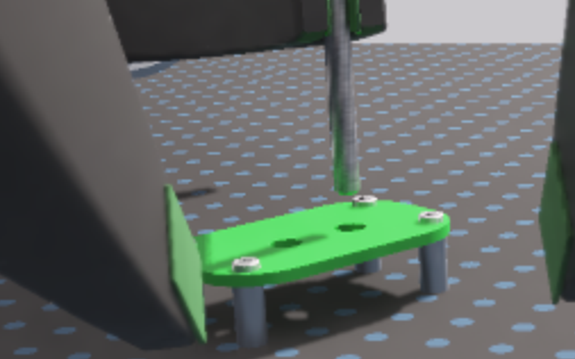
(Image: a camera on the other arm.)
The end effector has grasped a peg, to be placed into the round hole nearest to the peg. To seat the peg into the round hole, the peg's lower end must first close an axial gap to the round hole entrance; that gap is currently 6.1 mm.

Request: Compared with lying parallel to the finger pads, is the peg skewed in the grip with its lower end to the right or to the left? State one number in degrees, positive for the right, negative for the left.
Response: 1
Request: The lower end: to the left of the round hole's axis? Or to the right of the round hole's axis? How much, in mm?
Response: 0.1 mm left
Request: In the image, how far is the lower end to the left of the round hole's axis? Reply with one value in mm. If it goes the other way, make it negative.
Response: 0.1
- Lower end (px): [347, 193]
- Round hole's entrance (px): [350, 227]
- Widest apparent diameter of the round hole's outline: 33 px
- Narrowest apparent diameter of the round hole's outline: 8 px
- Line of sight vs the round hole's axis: 76 deg
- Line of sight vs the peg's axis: 75 deg
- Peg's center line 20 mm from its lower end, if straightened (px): [340, 77]
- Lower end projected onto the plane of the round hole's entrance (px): [349, 227]
